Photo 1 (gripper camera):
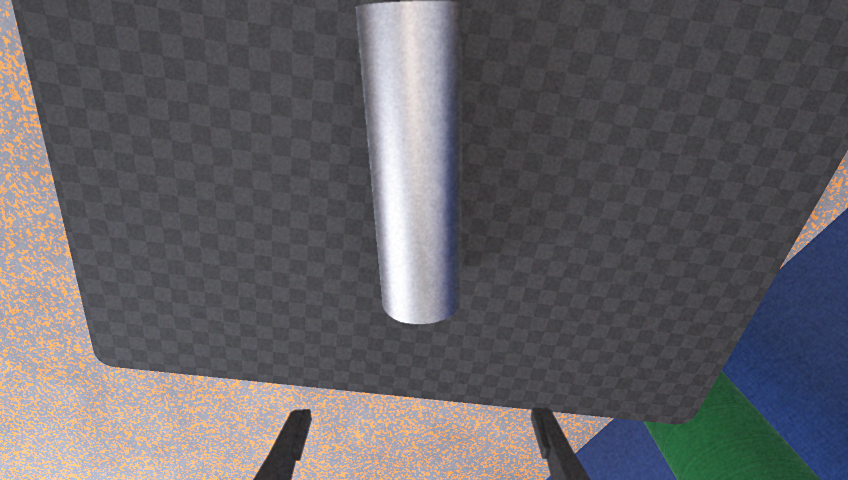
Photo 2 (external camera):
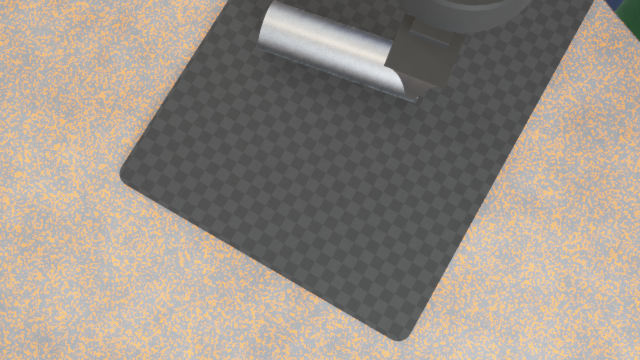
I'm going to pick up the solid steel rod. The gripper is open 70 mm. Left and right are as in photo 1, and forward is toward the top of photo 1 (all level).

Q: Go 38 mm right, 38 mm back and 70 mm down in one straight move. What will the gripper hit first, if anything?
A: Nothing
